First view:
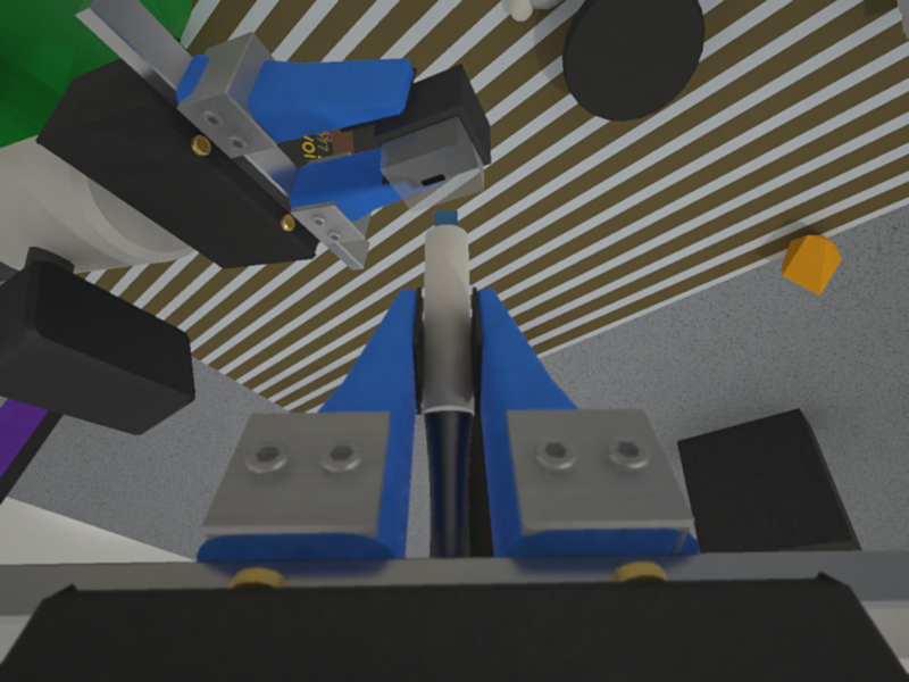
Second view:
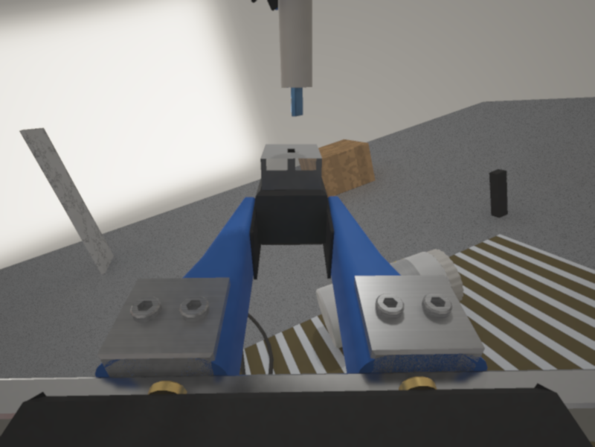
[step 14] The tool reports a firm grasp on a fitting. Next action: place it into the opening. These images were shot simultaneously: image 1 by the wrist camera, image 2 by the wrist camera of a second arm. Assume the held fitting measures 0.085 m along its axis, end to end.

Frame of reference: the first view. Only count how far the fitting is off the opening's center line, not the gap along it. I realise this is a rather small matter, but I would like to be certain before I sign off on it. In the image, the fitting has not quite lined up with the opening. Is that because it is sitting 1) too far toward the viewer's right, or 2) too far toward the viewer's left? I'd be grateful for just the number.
1

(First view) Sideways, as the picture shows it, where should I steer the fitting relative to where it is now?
Further left

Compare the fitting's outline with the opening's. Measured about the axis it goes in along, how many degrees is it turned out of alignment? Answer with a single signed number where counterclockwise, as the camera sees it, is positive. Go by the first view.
-25 degrees

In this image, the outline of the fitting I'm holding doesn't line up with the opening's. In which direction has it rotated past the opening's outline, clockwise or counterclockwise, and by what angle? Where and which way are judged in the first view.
Clockwise, 25°.

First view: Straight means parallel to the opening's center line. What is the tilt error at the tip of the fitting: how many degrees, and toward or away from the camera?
2° away from the camera

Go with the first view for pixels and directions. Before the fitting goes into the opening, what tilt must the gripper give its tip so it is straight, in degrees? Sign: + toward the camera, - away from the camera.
+2°

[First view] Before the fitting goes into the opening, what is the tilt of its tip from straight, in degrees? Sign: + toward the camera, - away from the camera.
-2°
